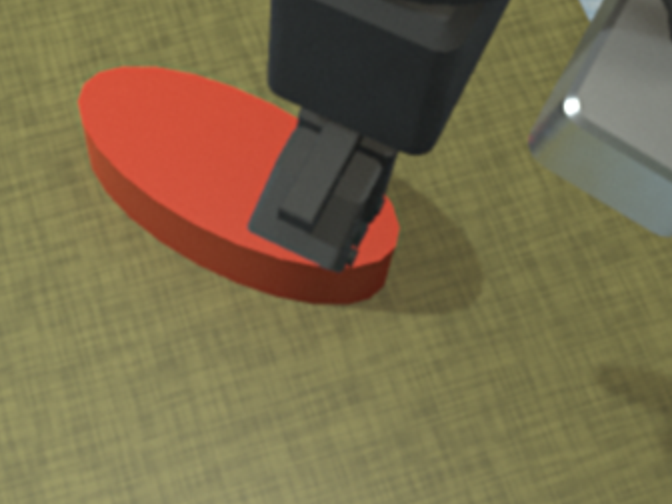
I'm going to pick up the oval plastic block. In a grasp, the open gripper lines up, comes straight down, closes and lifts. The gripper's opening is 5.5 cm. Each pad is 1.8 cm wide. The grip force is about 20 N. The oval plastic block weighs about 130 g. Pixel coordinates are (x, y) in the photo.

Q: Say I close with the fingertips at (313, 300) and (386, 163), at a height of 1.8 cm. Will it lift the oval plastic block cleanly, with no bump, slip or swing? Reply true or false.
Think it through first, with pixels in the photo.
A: Way in: clear.
The fingers overlap it by 1.5 cm from their tips.
Width at the pads: 3.9 cm
Once gripped, the pads press on it about 20° from head-on.
Weight: about 130 g
Center of mass: (234, 185), 4.1 cm horizontally from the middle of where it's gripped
The pads can hold that.
Answer: true
